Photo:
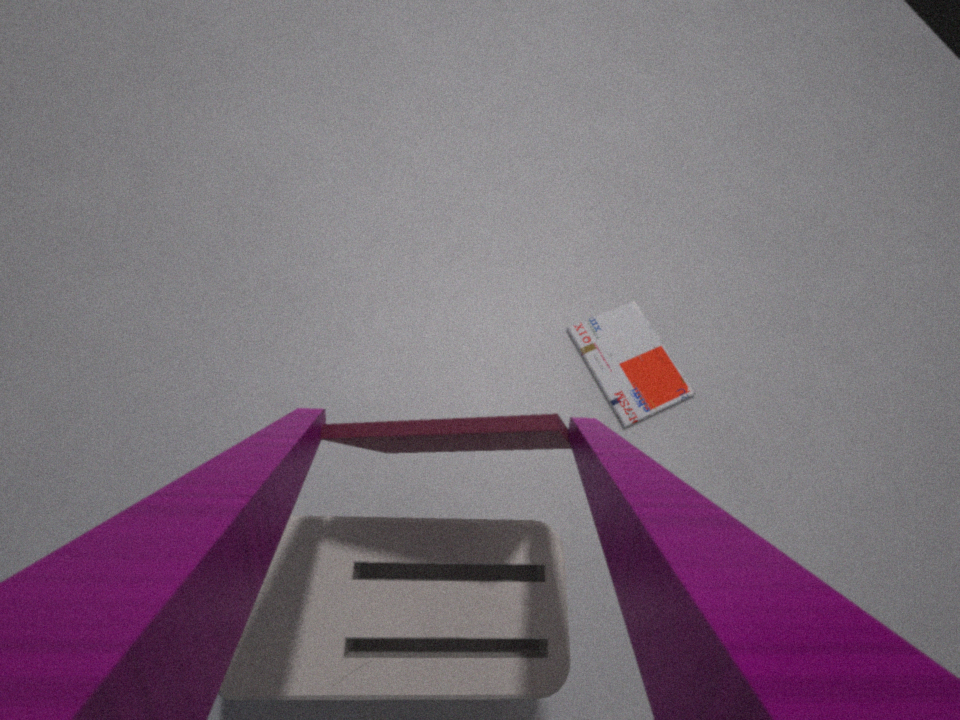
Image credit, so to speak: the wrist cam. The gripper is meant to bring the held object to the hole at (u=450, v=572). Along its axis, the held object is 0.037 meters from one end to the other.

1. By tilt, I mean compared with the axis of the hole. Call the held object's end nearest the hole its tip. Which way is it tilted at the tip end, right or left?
right

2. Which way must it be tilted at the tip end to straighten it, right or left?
left

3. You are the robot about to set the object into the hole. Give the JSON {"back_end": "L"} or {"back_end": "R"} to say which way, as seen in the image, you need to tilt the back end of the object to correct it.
{"back_end": "R"}

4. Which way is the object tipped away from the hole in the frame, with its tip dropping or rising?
rising

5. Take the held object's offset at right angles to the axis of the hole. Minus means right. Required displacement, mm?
6 mm

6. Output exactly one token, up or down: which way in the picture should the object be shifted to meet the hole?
down
